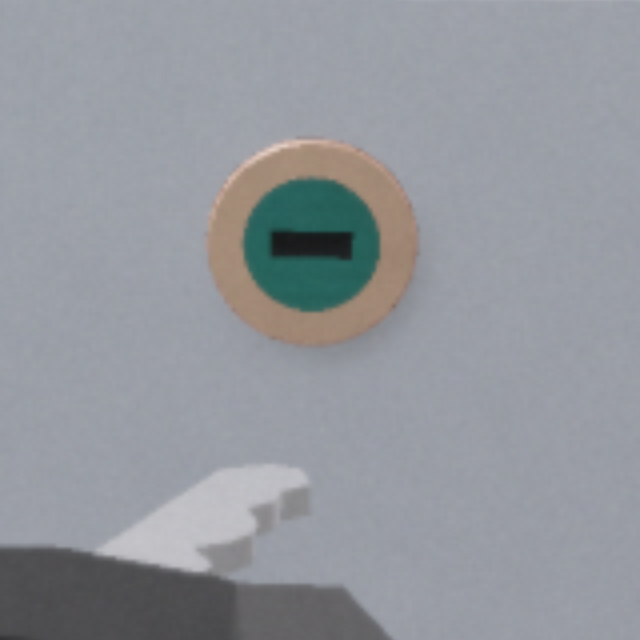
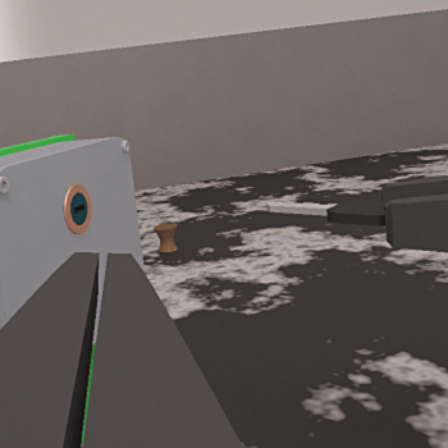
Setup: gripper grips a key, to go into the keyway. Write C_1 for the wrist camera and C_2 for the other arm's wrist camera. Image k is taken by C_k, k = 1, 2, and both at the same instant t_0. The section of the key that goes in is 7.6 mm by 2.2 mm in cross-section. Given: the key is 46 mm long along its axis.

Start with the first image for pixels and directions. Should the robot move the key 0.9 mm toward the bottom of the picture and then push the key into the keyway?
No. That move goes the wrong way. Tilt the key's tail end 20 degrees right, pivoting on its tip. Shift the key 0.9 mm toward the top of the picture. Then push it straight in.
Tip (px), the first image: (285, 481)
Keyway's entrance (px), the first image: (311, 244)
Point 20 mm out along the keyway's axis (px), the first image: (305, 289)
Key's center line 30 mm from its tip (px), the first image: (99, 613)
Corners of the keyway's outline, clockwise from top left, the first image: (270, 230), (353, 232), (352, 259), (270, 257)
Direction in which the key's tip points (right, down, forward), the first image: [0.43, -0.22, 0.88]
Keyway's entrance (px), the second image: (79, 208)
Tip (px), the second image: (268, 206)
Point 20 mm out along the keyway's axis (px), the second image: (122, 207)
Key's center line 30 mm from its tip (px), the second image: (352, 211)
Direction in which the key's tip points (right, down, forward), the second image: [-0.69, -0.05, 0.73]
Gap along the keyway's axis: 76.7 mm
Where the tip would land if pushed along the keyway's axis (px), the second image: (79, 210)
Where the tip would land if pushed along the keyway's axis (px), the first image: (315, 253)
